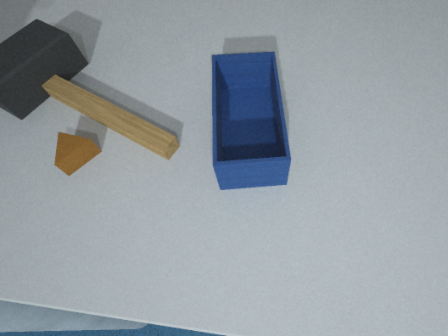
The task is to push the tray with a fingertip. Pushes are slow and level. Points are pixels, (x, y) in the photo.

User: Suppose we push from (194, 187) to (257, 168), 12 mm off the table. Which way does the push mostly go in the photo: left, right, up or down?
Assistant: right

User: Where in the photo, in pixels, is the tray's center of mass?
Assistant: (248, 121)

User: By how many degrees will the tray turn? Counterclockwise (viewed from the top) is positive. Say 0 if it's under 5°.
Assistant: 36
